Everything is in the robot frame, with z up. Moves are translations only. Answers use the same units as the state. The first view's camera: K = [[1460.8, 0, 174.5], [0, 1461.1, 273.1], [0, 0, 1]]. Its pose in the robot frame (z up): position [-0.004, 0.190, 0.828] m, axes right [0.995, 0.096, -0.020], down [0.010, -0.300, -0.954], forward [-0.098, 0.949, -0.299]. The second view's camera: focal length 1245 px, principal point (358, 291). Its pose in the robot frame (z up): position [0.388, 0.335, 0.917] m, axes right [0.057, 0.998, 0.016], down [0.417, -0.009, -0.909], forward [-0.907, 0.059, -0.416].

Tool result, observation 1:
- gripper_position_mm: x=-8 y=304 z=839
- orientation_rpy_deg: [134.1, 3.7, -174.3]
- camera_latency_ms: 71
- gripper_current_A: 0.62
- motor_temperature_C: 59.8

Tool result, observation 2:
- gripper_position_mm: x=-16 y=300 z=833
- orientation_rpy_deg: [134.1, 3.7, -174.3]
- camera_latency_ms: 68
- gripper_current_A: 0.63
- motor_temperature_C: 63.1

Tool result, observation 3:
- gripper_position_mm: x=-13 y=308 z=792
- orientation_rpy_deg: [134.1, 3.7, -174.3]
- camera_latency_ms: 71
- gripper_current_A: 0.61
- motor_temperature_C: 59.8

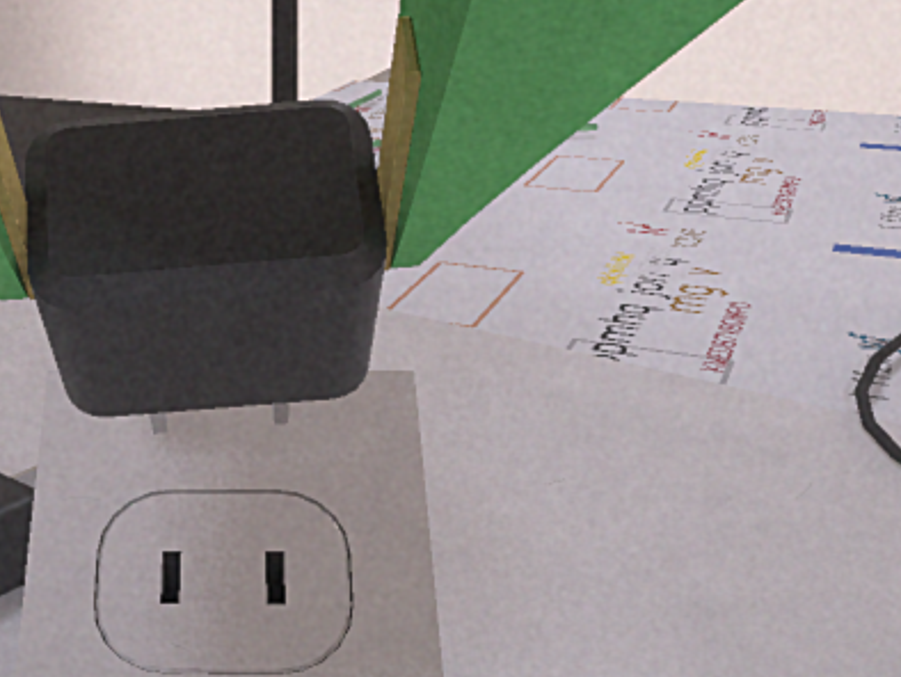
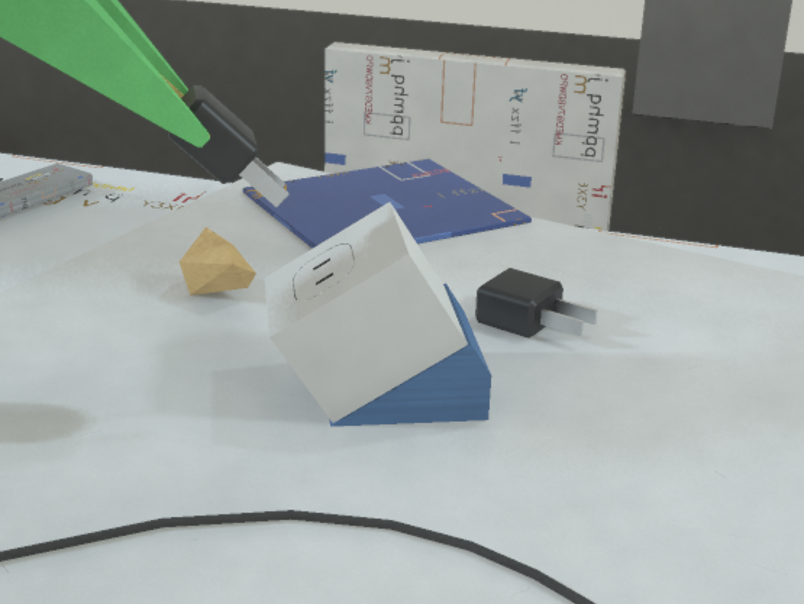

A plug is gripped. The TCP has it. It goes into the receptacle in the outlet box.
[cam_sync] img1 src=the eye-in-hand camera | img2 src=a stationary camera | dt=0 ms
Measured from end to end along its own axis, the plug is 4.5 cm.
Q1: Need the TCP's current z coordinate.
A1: 792 mm
